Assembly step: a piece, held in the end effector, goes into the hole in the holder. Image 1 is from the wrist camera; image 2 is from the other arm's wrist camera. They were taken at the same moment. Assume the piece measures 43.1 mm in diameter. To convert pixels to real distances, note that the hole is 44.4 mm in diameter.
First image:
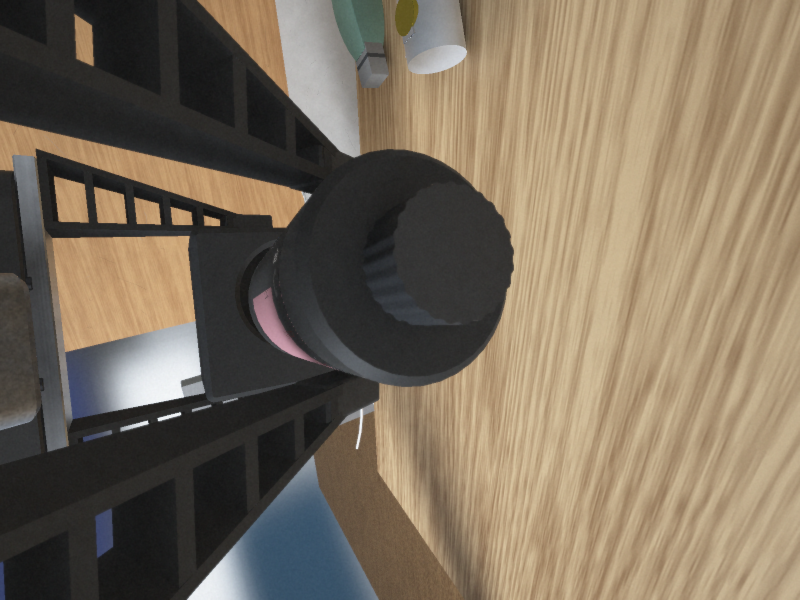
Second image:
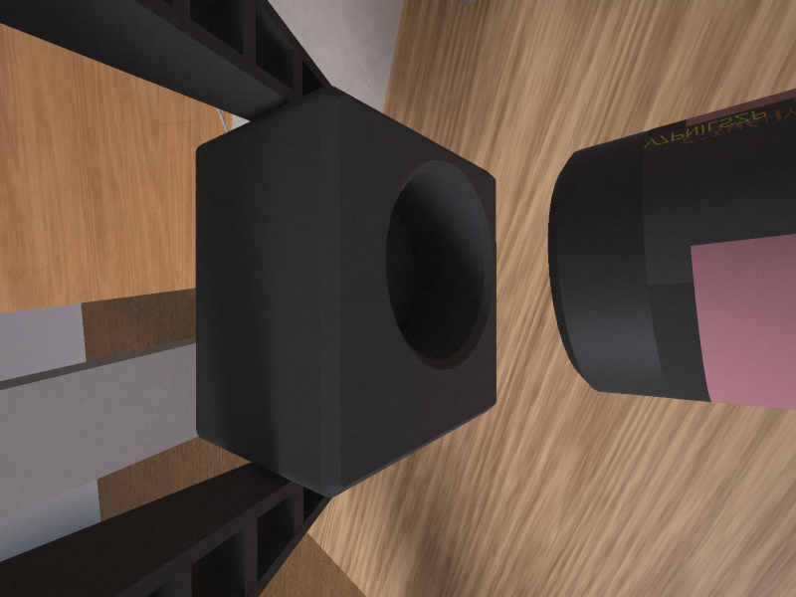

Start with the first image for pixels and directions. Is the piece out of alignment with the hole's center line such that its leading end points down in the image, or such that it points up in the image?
Down
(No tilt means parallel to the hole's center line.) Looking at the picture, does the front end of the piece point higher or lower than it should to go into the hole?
lower
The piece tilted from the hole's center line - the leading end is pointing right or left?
Right
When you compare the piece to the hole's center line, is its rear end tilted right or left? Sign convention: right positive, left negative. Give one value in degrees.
-3
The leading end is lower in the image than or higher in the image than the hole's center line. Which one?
Lower
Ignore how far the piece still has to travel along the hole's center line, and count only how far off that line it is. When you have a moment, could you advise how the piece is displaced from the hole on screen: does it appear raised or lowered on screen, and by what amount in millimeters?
Lowered, 2.5 mm
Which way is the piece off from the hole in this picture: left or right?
left
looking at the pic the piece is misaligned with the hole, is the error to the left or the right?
to the left
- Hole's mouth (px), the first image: (295, 292)
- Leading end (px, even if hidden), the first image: (310, 297)
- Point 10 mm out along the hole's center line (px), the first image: (301, 292)
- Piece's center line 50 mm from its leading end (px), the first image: (356, 283)
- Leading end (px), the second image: (586, 271)
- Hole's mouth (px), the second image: (450, 266)
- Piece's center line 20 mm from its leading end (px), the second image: (726, 258)
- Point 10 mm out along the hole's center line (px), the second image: (490, 264)
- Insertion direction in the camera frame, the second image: [-0.79, 0.00, 0.61]
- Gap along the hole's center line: 29.8 mm
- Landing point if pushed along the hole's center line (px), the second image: (446, 275)
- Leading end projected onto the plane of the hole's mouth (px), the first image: (290, 298)
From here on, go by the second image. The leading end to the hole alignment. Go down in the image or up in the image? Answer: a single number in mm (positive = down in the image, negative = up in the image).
-2.2
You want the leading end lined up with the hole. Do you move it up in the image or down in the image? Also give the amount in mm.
Up, 2.2 mm
